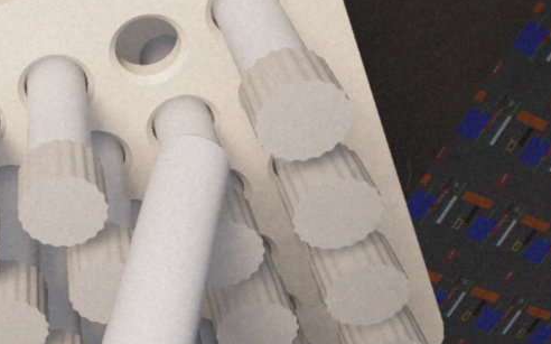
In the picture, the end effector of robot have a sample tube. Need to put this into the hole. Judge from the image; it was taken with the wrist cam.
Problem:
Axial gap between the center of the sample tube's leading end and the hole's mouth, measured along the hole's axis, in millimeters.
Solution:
43.2 mm

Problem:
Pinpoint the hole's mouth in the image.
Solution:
(148, 50)

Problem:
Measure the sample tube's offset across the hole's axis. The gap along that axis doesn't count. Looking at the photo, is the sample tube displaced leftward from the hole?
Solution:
No

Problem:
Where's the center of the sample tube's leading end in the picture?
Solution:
(193, 158)

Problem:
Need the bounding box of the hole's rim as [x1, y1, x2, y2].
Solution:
[115, 20, 181, 79]

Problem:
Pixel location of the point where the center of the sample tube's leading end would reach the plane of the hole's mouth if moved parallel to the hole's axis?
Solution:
(162, 50)

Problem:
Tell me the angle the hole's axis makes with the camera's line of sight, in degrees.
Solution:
29°

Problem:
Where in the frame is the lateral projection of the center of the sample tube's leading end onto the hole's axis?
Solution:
(176, 157)

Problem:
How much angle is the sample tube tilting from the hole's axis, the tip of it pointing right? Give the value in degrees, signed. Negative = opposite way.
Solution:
+21

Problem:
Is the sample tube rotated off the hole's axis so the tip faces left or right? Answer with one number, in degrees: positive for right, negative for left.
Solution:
+21

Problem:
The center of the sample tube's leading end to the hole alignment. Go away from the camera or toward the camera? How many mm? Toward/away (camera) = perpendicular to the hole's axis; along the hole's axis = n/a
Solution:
Toward, 1.2 mm

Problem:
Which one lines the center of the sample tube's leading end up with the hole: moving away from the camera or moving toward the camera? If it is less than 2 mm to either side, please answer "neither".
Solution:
neither

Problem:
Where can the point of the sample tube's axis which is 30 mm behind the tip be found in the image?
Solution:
(162, 286)

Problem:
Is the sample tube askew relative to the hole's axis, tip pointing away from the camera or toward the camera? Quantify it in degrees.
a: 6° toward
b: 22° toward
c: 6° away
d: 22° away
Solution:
a

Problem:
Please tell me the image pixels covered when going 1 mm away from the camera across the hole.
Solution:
3.8

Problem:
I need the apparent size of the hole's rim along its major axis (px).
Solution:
67 px

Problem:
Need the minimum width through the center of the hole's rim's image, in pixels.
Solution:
58 px
